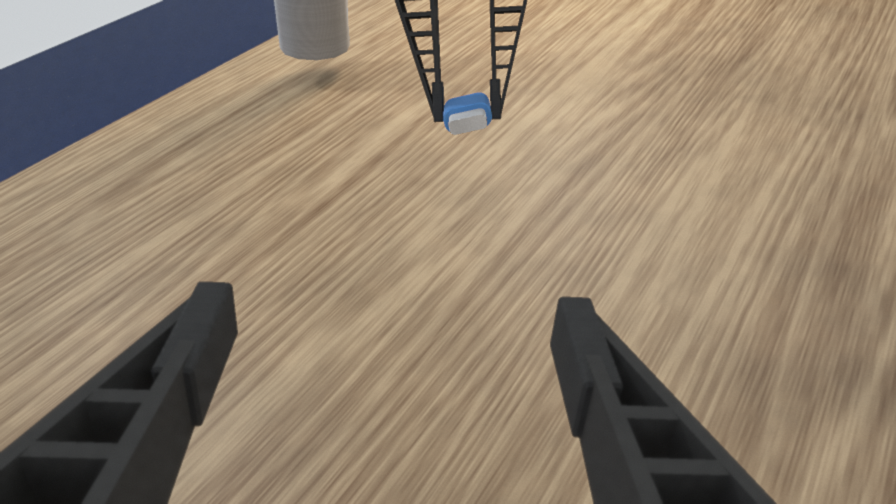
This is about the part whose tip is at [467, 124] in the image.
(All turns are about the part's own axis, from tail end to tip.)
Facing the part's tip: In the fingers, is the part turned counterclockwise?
Yes
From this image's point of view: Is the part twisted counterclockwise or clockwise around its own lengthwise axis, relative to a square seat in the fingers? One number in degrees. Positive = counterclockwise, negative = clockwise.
9
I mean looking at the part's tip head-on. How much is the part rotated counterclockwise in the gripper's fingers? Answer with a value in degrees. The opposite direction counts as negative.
9
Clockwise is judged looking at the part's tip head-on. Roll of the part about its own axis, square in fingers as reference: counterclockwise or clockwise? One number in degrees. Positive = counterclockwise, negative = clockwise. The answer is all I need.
9
